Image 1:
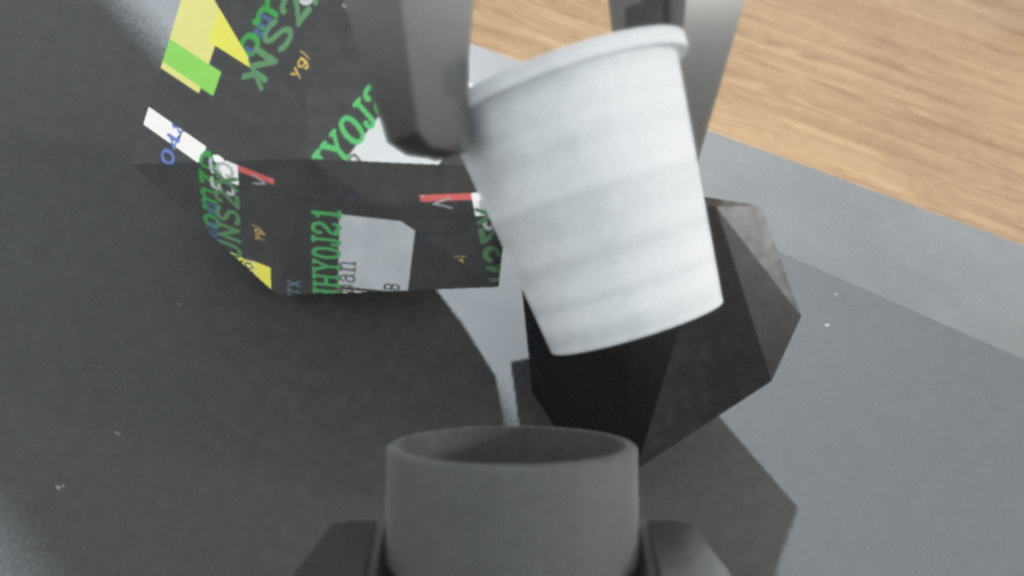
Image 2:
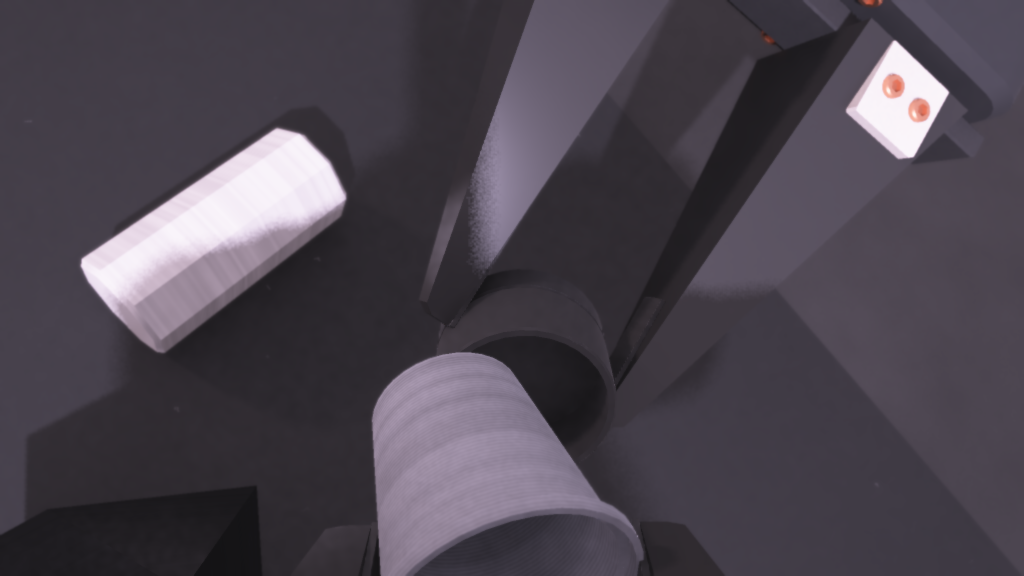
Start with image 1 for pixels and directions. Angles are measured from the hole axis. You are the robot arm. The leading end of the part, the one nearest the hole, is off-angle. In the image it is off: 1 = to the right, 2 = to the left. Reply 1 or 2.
1

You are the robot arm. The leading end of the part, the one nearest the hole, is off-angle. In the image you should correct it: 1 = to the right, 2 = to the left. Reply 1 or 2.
2

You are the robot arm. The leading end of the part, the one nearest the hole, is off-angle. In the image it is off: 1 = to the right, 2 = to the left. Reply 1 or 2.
1

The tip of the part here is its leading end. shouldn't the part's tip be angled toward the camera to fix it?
yes

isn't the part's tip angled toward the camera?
no

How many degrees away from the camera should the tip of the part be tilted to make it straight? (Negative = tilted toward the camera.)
-5°

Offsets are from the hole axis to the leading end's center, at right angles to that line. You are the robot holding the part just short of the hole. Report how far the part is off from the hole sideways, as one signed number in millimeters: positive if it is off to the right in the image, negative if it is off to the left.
+17 mm

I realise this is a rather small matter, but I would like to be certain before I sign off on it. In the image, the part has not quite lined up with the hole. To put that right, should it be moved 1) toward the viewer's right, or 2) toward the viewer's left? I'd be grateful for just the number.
2

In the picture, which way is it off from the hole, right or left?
right
